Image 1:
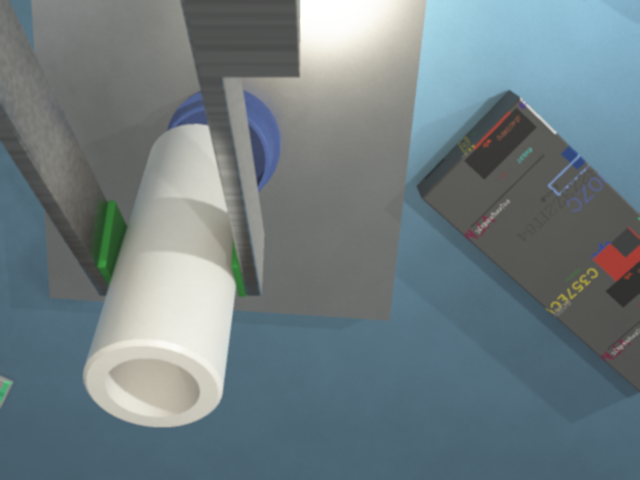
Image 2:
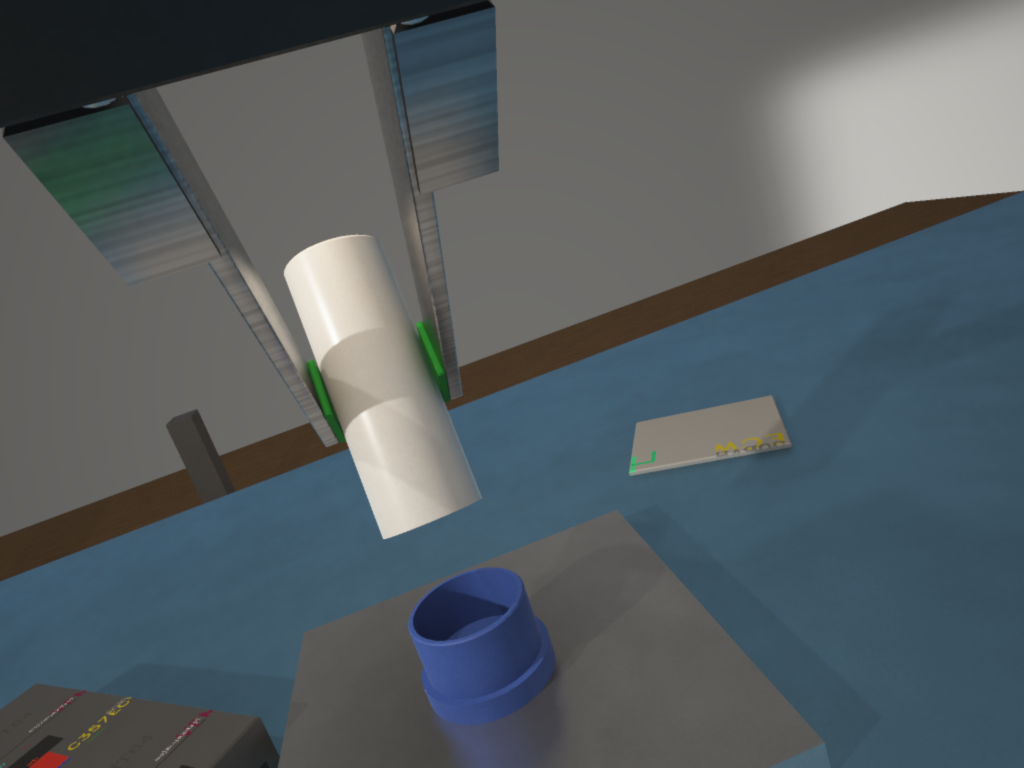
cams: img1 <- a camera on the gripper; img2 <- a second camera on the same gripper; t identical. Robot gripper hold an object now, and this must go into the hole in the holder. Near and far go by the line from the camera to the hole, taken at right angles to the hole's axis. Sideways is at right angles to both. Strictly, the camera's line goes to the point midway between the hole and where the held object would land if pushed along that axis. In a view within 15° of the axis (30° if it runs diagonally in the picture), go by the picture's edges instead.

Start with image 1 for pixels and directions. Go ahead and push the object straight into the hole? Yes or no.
No. Swing the object's tail end 11° left and 18° toward the camera, pivoting on its leading end. Shift the object 2.6 mm right and 4.3 mm away from the camera. Then guide it straight in.
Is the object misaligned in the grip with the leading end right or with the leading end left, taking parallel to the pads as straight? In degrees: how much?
0°
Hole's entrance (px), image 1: (215, 159)
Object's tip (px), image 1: (200, 167)
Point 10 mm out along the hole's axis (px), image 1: (210, 168)
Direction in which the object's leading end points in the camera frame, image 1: [0.00, -0.67, 0.75]
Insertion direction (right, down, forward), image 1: [0.00, -0.36, 0.93]
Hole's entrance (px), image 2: (465, 602)
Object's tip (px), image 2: (433, 518)
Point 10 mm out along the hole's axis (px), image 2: (453, 571)
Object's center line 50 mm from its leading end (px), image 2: (363, 336)
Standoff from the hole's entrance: 28.5 mm
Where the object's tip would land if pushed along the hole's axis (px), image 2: (469, 612)
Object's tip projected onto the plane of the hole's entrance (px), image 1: (214, 143)
